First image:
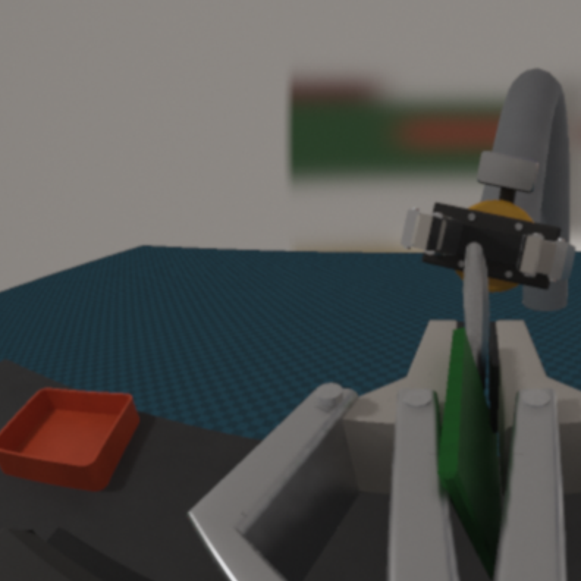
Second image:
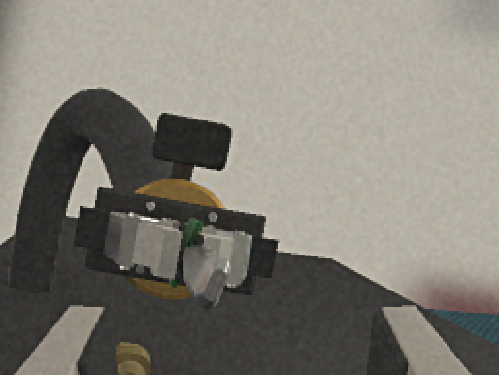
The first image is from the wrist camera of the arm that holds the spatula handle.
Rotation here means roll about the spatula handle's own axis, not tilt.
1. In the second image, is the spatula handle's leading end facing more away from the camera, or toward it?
Toward
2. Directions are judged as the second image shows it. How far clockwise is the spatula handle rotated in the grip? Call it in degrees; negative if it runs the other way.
14
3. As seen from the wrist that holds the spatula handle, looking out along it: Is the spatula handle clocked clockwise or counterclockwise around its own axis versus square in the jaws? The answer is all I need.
Counterclockwise
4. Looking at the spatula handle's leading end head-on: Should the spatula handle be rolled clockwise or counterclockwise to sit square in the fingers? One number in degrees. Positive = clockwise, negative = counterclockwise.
-14
